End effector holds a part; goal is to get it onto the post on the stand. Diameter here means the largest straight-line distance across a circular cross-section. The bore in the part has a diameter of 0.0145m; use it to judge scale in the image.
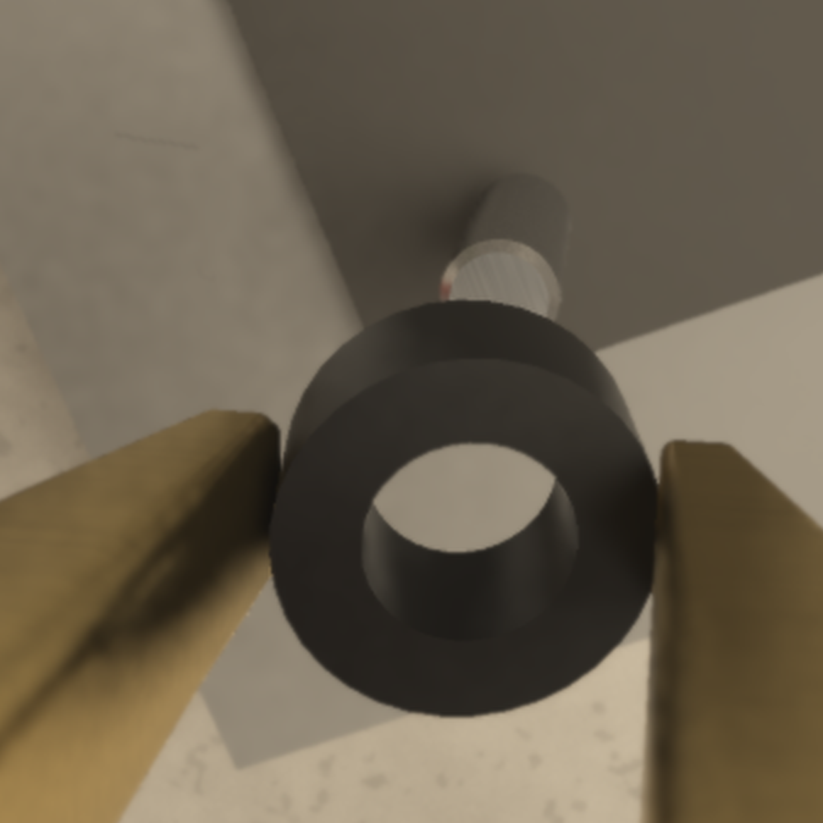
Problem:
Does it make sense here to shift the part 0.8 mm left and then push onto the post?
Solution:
No. Swing the part's tail end 9° left, pivoting on its leading end. Then make that move, and guide it straight on.
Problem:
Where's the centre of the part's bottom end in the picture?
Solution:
[462, 464]
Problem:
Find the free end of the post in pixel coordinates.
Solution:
[498, 300]
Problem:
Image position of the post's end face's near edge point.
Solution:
[511, 254]
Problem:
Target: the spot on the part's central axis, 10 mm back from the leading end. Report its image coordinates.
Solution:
[468, 526]
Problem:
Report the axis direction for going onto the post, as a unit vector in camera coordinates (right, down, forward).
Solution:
[0.01, -0.21, 0.98]
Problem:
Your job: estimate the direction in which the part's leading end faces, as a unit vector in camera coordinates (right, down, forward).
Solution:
[-0.14, -0.24, 0.96]
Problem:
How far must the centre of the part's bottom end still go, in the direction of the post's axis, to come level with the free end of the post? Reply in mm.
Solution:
40.7 mm
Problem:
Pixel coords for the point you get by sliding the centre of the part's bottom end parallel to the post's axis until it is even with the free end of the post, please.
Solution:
[504, 307]
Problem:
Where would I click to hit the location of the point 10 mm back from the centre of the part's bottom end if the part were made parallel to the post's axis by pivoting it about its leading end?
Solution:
[446, 523]
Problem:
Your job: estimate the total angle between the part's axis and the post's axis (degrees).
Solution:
9
